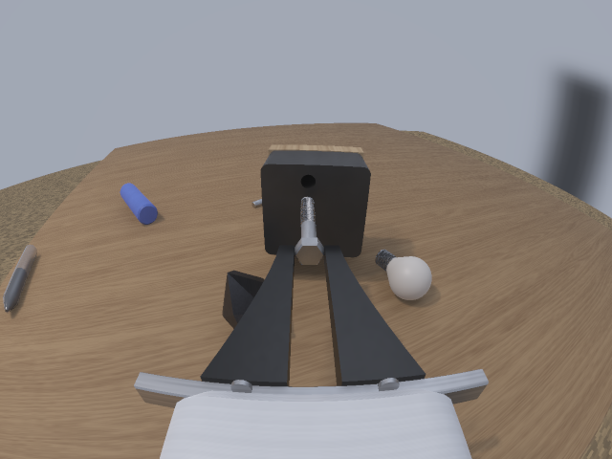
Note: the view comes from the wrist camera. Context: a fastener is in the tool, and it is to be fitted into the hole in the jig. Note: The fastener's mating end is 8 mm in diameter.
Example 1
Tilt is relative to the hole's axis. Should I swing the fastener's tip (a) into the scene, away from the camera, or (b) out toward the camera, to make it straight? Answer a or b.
a
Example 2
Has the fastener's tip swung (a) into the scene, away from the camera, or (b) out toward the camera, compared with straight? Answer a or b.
b
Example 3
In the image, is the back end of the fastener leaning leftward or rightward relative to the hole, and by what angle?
Rightward, 3°
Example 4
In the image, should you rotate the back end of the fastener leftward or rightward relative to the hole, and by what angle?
Leftward, 3°
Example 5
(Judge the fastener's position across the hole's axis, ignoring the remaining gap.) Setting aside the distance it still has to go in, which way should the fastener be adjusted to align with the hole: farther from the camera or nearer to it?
Nearer
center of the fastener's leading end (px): [307, 202]
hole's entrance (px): [308, 181]
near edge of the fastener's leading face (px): [307, 196]
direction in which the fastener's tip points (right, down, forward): [-0.01, -0.56, 0.83]
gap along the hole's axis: 10 mm
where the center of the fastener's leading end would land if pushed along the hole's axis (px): [307, 196]
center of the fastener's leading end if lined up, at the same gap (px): [307, 187]
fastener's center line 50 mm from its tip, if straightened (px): [304, 246]
